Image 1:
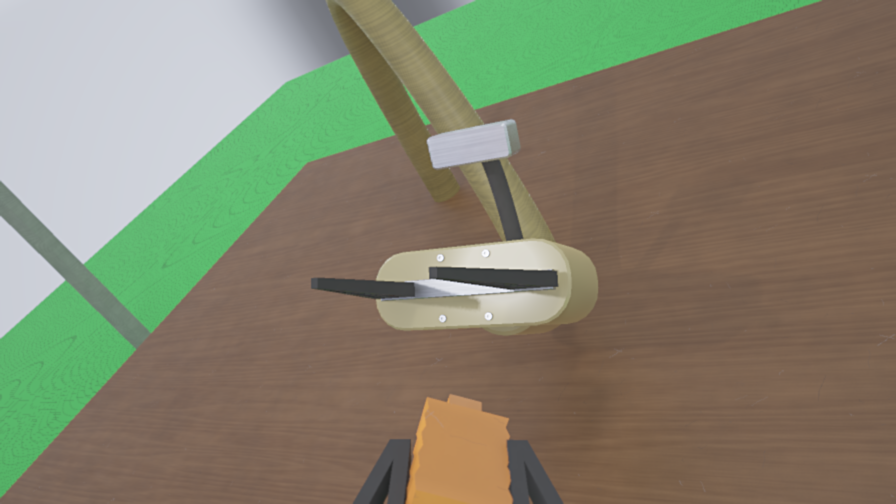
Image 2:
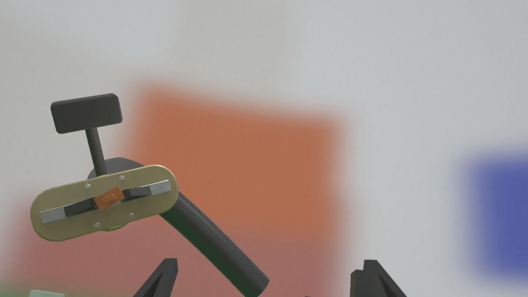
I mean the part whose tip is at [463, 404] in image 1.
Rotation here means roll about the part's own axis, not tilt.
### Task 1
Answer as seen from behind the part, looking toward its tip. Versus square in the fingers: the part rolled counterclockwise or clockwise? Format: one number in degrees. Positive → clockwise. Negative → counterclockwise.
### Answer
15
